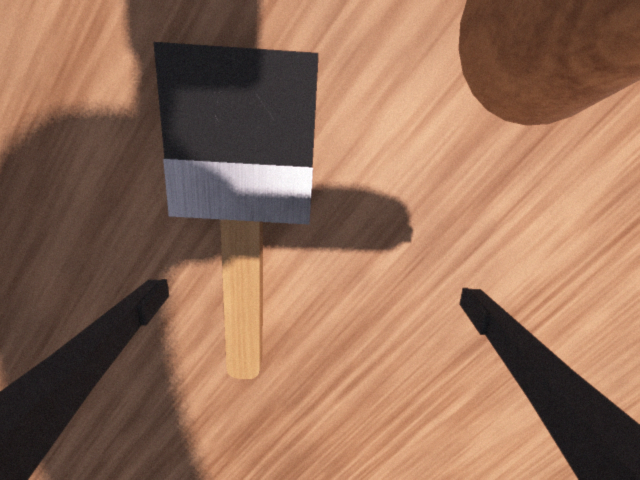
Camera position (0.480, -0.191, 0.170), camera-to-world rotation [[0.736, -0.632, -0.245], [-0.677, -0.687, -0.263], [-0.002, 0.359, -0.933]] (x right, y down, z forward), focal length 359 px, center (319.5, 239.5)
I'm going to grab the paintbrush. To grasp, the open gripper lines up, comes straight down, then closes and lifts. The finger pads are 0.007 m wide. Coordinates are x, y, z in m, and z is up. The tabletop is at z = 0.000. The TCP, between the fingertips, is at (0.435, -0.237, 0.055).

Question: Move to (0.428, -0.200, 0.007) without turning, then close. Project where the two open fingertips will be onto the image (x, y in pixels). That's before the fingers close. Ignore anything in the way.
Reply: (136, 193) and (364, 201)

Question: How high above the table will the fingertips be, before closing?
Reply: 0.007 m

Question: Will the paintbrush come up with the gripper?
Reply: Yes.

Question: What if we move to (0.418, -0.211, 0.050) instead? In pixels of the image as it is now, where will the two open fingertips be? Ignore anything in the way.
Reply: (90, 262) and (378, 270)

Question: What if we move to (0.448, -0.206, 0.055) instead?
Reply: (118, 202) and (438, 212)
